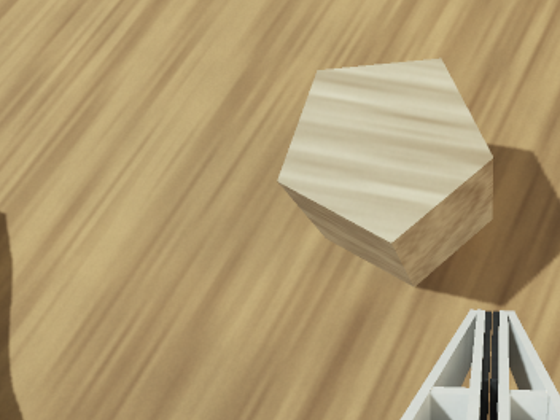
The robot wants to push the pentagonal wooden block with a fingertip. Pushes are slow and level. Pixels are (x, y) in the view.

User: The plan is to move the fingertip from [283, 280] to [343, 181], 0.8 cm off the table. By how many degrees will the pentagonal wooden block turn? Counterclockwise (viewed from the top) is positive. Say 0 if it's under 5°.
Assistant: -29
